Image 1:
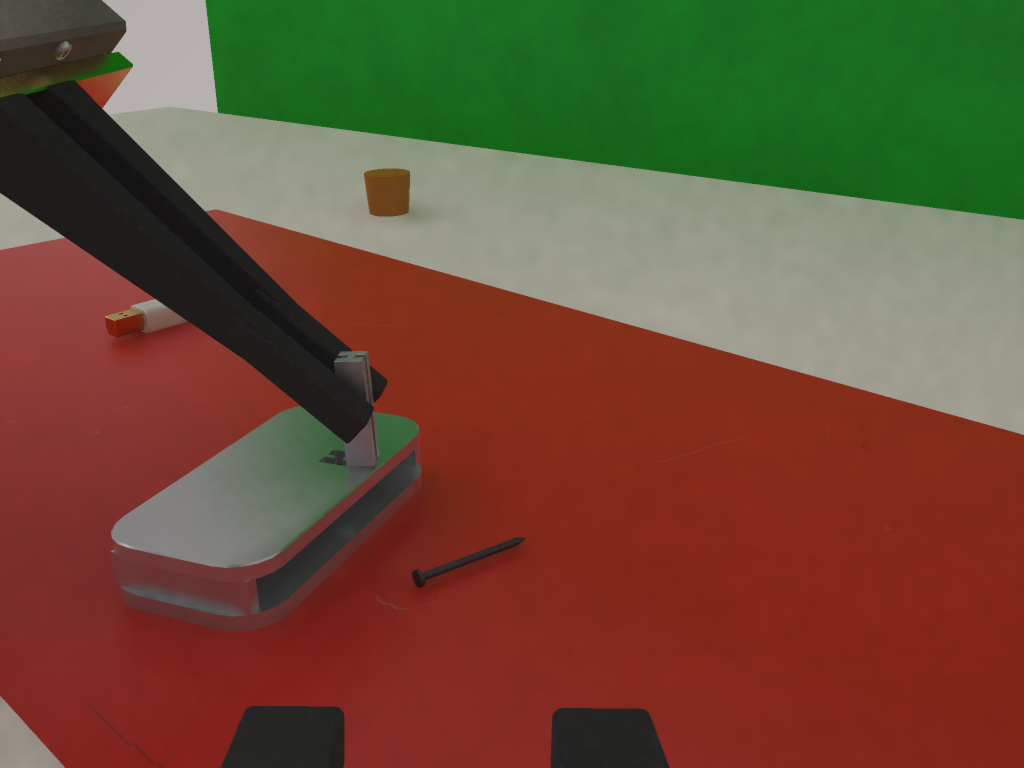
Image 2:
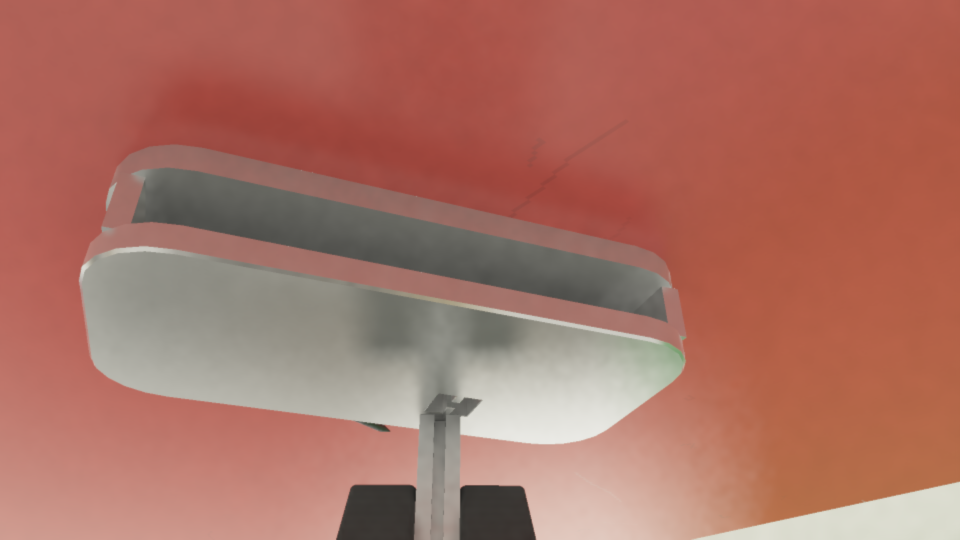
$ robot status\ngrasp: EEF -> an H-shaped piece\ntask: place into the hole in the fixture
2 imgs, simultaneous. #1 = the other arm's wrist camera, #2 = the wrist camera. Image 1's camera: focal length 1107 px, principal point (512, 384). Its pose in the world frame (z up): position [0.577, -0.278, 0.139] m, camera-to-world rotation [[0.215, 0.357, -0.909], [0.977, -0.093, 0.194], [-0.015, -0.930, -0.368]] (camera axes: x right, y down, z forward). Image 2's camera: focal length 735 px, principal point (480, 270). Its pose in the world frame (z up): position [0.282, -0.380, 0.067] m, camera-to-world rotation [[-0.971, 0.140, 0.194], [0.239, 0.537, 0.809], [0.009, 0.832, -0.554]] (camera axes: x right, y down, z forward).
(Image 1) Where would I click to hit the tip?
(363, 460)

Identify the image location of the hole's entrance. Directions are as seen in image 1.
(339, 457)

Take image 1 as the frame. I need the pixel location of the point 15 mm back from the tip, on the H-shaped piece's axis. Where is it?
(356, 406)

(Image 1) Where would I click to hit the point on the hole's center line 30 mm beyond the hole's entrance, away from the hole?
(330, 348)

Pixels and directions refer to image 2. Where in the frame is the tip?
(440, 422)

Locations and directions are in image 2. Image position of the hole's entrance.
(453, 405)

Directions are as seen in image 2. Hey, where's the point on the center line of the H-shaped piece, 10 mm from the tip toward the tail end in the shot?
(438, 477)

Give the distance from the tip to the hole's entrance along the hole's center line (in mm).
0.3

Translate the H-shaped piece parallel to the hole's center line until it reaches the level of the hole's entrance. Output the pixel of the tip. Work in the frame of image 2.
(440, 421)

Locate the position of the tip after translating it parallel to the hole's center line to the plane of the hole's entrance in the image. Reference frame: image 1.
(363, 461)

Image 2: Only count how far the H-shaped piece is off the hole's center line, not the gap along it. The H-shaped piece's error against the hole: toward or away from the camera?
Away

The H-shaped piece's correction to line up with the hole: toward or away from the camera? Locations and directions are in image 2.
Toward

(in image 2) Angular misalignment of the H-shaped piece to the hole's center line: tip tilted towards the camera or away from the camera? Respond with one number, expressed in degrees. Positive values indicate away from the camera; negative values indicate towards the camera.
+2

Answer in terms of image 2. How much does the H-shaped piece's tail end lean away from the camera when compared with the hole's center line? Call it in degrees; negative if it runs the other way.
-2

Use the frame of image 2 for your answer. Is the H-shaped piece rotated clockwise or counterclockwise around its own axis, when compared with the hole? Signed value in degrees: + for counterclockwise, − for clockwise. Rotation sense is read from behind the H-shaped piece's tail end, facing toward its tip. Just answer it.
+18

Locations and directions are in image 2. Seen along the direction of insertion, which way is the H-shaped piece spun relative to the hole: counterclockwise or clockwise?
It's spun counterclockwise.

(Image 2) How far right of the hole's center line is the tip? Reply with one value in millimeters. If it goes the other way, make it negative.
-2.2

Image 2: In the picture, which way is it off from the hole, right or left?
left

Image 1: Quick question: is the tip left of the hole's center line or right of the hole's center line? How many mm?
6.1 mm right

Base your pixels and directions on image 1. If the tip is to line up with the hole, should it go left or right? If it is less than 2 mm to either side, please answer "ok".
left
